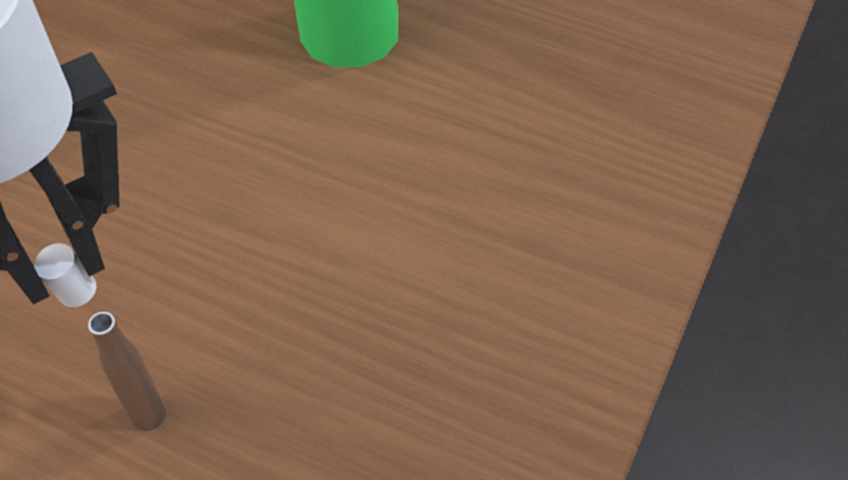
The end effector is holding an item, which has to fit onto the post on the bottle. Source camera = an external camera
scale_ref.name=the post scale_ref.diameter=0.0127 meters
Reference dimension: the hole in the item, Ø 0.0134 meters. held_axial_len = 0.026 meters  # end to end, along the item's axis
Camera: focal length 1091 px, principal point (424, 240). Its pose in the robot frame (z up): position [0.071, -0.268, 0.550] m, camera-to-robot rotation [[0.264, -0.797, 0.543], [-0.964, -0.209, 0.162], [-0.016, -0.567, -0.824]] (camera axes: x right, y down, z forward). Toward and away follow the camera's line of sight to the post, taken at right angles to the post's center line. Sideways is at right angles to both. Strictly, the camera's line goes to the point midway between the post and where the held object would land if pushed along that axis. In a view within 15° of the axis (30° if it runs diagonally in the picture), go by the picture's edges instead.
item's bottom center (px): (77, 290)
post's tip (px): (101, 322)
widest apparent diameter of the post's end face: 28 px
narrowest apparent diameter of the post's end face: 22 px
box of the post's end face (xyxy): [87, 311, 114, 334]
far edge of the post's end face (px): (96, 313)
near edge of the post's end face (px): (106, 332)
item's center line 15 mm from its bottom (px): (64, 273)
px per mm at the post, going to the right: 2.2
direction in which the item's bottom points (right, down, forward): [0.11, 0.52, 0.85]
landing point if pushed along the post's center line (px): (97, 328)
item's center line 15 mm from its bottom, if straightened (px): (67, 271)
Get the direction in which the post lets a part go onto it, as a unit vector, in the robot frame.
[0.00, 0.00, -1.00]
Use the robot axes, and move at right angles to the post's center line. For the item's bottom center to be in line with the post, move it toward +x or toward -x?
+x
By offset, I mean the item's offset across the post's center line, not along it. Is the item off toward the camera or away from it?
toward
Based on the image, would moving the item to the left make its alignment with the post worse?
Yes
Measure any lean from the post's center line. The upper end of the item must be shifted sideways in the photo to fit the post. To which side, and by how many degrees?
Right, 6°
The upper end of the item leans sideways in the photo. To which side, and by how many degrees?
Left, 6°
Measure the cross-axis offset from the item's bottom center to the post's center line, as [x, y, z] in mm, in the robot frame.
[3.4, -0.3, 0.0]
